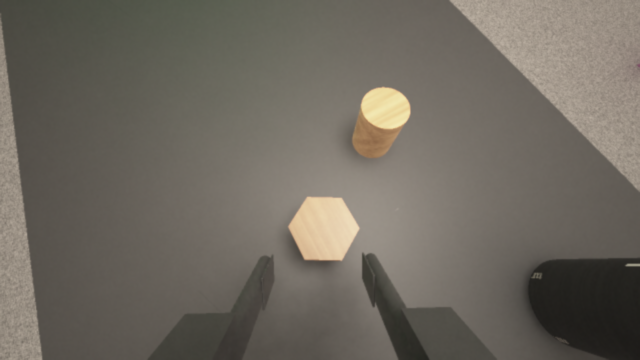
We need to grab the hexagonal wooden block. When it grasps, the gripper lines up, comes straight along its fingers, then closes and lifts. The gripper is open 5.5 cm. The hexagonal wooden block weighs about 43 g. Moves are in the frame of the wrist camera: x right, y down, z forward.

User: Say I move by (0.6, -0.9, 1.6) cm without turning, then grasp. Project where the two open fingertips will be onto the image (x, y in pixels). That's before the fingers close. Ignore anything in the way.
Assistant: (287, 245) and (366, 243)

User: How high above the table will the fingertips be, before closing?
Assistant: 4.8 cm

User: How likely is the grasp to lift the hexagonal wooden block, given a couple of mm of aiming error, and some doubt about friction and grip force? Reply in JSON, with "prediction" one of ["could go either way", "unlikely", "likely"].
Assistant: {"prediction": "unlikely"}

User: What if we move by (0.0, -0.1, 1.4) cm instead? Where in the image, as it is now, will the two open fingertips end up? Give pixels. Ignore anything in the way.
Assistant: (278, 258) and (358, 257)

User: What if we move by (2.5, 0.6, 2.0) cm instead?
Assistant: (314, 266) and (392, 264)
